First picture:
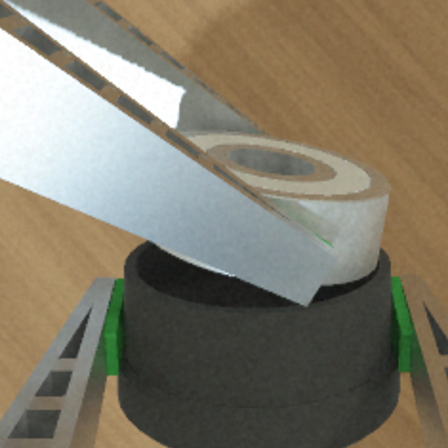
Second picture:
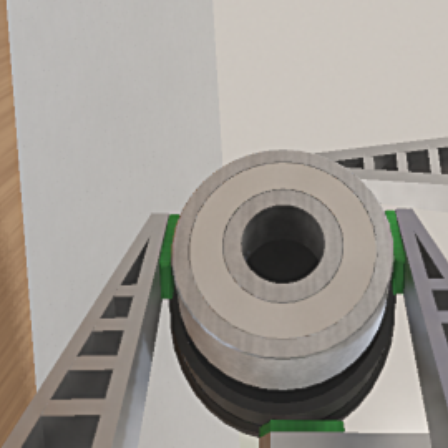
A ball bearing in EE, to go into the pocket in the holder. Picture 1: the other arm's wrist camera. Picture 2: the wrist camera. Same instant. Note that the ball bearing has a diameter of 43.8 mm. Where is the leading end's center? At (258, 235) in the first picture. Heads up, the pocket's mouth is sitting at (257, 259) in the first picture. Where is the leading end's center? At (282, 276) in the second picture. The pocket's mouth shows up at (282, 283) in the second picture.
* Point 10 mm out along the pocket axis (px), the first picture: (256, 205)
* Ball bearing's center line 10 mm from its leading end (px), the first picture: (267, 182)
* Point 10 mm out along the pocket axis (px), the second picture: (282, 269)
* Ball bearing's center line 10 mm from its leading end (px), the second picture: (282, 252)
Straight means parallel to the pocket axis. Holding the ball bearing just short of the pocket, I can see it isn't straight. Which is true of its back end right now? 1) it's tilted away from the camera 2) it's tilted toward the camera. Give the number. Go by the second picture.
1
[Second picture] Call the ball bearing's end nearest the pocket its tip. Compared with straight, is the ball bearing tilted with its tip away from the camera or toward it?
It's tilted with its tip toward the camera.
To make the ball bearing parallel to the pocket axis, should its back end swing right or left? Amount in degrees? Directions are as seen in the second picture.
0°
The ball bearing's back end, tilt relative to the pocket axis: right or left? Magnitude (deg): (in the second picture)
0°
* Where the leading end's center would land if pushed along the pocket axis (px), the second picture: (282, 282)
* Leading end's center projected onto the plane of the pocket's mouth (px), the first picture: (258, 259)
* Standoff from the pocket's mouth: 4.3 mm
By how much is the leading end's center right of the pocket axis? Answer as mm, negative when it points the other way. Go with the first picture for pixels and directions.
0.3
